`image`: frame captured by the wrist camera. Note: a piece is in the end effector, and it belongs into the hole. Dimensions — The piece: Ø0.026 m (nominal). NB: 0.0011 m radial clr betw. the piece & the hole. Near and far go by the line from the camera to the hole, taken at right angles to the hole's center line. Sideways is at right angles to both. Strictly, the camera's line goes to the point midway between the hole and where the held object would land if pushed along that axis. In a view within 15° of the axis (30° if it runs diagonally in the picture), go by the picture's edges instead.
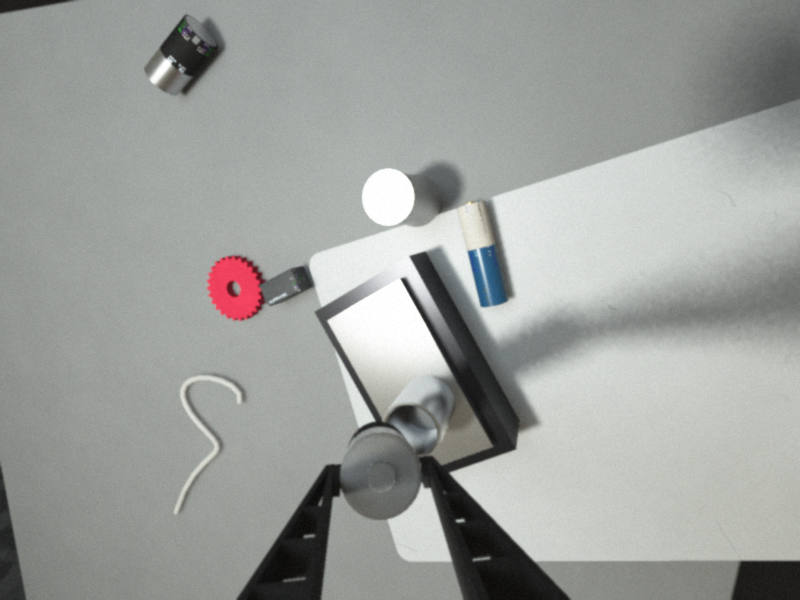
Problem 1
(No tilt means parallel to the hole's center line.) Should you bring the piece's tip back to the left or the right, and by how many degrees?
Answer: The right, 7°
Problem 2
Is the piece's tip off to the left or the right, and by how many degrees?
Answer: The left, 7°
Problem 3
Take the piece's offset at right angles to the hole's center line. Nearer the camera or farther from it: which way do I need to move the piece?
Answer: Farther from it.
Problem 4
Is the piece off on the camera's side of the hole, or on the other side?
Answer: the camera's side
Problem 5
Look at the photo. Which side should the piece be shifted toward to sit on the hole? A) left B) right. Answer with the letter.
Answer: B
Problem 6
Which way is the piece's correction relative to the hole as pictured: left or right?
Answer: Right
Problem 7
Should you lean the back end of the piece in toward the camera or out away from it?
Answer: away
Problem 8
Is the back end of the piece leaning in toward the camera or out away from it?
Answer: toward
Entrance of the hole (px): [410, 431]
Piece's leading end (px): [377, 452]
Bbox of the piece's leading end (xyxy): [347, 421, 407, 484]
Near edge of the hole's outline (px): [423, 411]
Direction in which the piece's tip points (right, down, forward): [-0.07, 0.21, 0.98]
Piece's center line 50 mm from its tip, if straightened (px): [320, 534]
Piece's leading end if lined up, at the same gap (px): [382, 477]
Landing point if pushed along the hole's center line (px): [407, 409]
